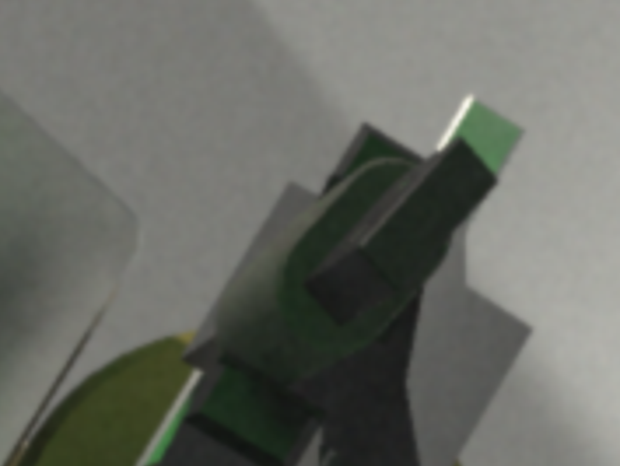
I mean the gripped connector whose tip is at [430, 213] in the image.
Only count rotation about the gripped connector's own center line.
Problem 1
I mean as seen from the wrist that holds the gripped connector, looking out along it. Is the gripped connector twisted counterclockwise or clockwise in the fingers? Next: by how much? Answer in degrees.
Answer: Counterclockwise, 11°
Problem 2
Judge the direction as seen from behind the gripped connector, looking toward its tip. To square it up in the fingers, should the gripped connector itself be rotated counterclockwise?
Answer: No
